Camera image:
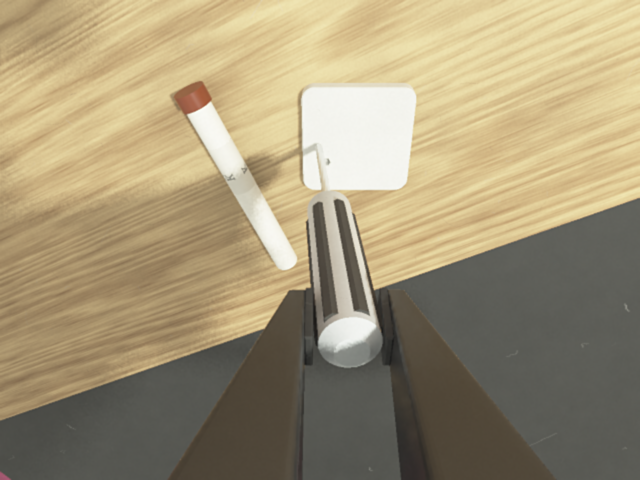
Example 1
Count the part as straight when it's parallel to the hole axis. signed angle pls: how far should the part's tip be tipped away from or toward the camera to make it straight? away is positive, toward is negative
-8°

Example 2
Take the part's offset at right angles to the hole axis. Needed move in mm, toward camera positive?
-8 mm

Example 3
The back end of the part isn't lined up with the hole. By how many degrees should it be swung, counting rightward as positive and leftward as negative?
-3°

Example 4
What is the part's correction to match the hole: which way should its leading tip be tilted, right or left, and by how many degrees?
Right, 3 degrees

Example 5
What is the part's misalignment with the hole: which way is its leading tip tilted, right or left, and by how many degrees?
Left, 3 degrees

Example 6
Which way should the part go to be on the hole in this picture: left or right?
right
